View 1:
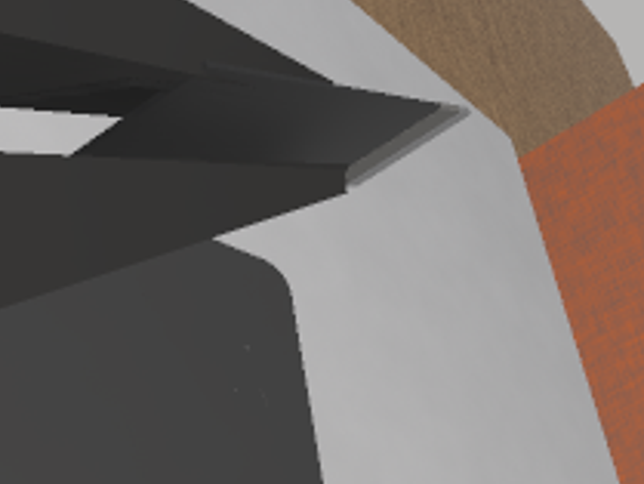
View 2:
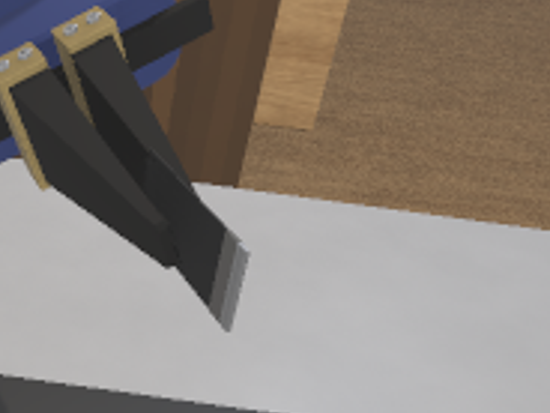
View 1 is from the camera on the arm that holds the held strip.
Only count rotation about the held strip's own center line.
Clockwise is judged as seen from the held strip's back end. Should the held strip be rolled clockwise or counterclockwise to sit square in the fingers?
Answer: clockwise

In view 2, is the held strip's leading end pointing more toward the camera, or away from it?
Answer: toward
